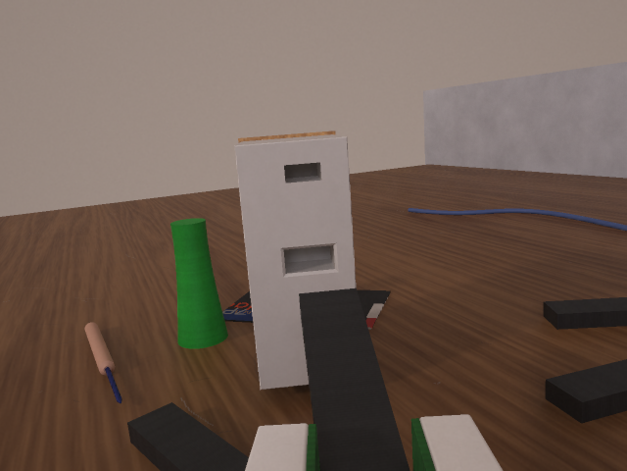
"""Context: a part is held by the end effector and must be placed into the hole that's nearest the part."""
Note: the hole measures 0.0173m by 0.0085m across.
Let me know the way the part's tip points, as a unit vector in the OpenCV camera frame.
[-0.10, -0.48, 0.87]
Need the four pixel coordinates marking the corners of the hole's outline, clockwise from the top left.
[283, 250], [333, 246], [335, 269], [285, 274]
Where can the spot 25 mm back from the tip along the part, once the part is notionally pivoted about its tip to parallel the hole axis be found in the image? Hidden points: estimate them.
[339, 336]
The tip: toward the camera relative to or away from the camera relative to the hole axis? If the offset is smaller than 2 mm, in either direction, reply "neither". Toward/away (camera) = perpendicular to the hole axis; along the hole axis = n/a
away
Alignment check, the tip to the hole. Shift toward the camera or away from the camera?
toward
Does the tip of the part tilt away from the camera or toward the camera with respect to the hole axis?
toward
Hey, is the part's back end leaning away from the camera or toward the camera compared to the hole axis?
away
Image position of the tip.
[328, 301]
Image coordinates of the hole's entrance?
[309, 260]
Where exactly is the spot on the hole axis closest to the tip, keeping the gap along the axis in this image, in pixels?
[318, 290]
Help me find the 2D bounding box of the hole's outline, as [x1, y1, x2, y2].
[283, 246, 335, 274]
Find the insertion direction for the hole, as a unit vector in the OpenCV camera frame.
[-0.08, -0.21, 0.97]
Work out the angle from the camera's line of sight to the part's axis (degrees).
37
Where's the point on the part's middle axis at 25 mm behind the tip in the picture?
[340, 363]
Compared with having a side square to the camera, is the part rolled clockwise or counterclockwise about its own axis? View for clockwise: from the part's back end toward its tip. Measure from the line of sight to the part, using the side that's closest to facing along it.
clockwise
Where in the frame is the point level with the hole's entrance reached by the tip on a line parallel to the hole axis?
[317, 269]
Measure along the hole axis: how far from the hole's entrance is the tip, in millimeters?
33 mm
